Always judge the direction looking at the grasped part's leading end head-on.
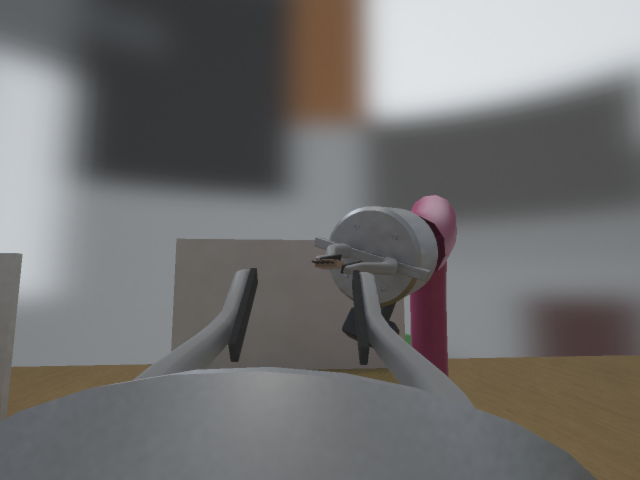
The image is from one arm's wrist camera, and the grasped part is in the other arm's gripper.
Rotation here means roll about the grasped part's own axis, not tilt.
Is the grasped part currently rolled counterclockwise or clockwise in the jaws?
Counterclockwise
